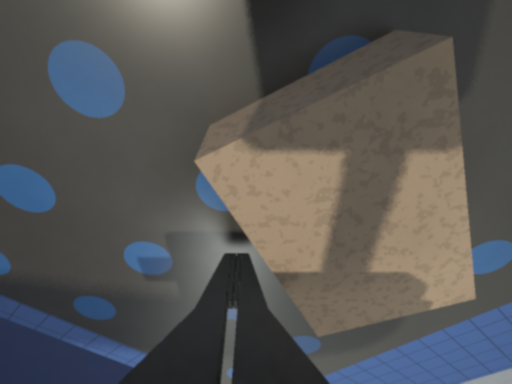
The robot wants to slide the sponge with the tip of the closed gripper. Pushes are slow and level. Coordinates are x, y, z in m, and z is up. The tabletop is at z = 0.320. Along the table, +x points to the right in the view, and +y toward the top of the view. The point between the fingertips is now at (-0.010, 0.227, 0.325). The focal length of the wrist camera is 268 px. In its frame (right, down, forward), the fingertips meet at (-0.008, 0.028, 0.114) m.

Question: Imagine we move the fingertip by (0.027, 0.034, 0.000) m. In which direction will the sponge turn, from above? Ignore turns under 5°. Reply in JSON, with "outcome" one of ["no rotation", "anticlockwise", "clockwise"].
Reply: {"outcome": "clockwise"}

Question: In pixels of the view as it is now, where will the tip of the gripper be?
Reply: (311, 189)

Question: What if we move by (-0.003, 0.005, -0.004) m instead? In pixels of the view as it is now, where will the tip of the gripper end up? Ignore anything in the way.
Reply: (231, 241)

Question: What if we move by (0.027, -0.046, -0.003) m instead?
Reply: (291, 314)

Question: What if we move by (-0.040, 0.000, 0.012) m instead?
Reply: (131, 279)

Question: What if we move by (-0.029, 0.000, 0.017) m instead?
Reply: (156, 291)
